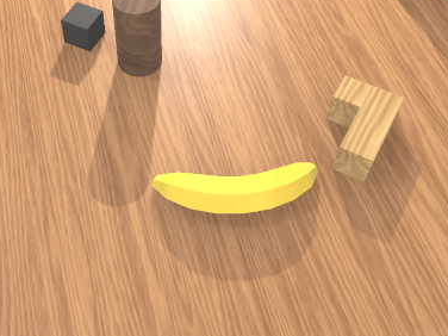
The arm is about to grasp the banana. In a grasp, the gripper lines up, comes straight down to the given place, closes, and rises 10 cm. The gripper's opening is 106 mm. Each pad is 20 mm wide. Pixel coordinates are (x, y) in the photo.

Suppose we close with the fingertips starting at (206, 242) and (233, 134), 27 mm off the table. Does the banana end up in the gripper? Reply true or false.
false
